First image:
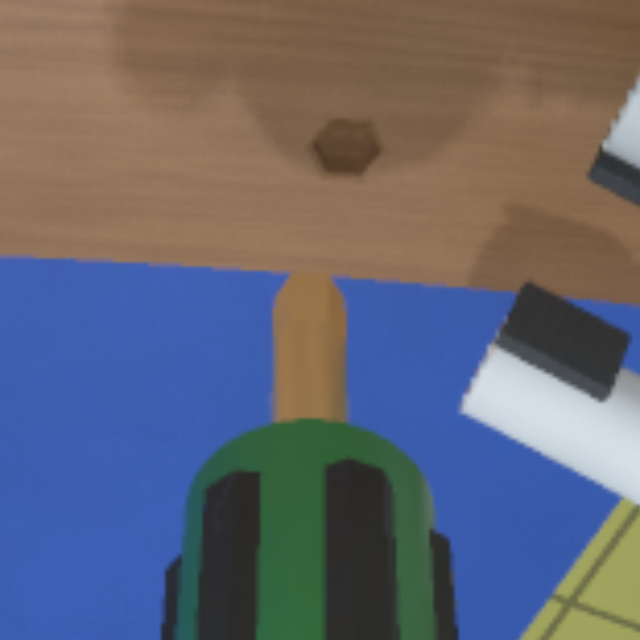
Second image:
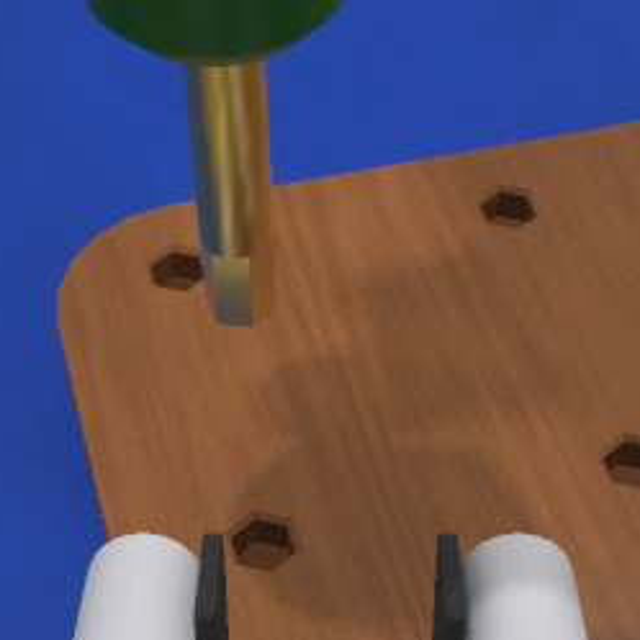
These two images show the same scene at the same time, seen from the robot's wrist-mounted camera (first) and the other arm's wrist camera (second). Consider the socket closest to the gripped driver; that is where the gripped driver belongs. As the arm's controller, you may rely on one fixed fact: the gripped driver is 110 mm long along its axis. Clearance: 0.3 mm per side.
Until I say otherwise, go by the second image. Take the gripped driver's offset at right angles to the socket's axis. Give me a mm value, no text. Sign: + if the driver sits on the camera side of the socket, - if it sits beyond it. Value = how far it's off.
-5
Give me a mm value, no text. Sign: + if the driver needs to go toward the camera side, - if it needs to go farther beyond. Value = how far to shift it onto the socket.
5
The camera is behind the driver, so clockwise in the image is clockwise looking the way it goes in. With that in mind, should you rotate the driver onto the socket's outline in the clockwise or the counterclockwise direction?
Rotate it in the clockwise direction.
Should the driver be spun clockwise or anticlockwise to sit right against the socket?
clockwise
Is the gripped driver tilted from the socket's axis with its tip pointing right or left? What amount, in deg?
right, 0.6°
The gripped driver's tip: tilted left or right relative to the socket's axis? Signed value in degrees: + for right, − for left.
0.6
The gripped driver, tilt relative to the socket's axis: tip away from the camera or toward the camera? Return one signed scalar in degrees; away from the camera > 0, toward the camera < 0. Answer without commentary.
-1.3
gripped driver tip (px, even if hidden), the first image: [309, 297]
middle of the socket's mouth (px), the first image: [347, 151]
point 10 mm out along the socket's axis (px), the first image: [350, 191]
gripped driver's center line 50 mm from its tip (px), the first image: [309, 600]
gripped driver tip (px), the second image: [241, 307]
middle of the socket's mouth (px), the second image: [262, 541]
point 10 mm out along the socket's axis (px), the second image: [259, 489]
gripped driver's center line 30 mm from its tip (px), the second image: [223, 61]
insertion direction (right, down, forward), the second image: [0.00, 0.57, 0.82]
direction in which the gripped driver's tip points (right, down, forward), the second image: [0.01, 0.58, 0.81]
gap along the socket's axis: 34 mm
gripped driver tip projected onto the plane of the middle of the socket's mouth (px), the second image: [253, 507]
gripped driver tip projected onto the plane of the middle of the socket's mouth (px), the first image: [302, 146]
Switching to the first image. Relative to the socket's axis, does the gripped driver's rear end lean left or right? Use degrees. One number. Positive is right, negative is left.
-1.4
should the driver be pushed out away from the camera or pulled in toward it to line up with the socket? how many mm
pushed out away from the camera, 1 mm
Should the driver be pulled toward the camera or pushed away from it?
pushed
